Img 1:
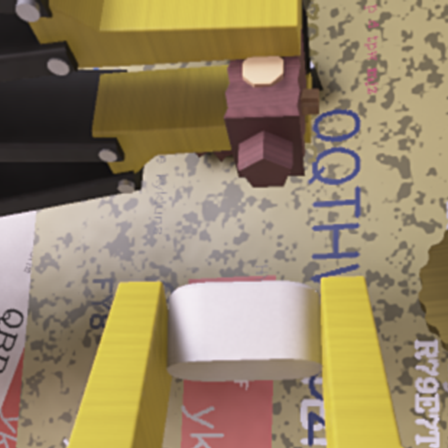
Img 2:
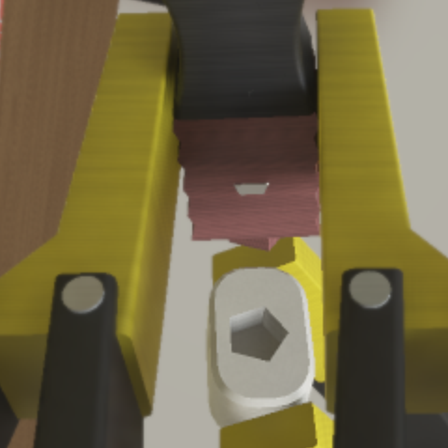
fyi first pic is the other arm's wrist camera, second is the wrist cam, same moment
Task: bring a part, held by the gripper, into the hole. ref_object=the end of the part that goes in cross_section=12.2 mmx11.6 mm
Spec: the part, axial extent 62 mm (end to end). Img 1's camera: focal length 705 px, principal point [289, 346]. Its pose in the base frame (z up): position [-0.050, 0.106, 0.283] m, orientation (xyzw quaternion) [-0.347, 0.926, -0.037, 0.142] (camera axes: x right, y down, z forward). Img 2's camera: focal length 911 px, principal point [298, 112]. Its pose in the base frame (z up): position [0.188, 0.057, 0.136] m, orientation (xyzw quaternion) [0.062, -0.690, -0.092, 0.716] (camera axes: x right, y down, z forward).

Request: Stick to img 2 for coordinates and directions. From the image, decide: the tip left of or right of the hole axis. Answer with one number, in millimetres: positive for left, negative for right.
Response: 2.8
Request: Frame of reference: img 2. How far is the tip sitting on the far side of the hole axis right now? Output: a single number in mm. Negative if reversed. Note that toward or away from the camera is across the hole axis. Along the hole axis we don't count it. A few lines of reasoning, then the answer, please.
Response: Img 2: tip at [258, 225], hole at [256, 333]
Img 1: tip at [265, 174], hole at [241, 297]
Let g be the gap along the axis, d the offset away from img 2's camera, and s the offset to the right in img 2
s ≈ -2.8 mm
In img 2 it looks 18.7 mm out along the axis: 0.49 g + 0.87 d + 0.01 s = 18.7
In img 1 it looks 27.4 mm out along the axis: 0.95 g + 0.08 d + 0.3 s = 27.4
Solving: g = 29.3 mm, d = 5.0 mm
Final answer: 5.0
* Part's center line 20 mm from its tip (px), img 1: [268, 103]
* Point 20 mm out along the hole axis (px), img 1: [240, 210]
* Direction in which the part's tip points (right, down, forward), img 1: [-0.02, 0.93, -0.37]
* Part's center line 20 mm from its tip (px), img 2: [251, 151]
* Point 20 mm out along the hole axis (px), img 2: [265, 279]
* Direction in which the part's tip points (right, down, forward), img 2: [0.02, 0.70, 0.71]
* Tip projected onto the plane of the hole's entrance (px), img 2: [246, 309]
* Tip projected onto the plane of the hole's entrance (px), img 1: [268, 299]
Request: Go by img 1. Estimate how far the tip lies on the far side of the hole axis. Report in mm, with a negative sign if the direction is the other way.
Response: 1.4
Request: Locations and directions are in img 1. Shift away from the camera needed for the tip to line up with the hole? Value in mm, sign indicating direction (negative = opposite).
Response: -1.4
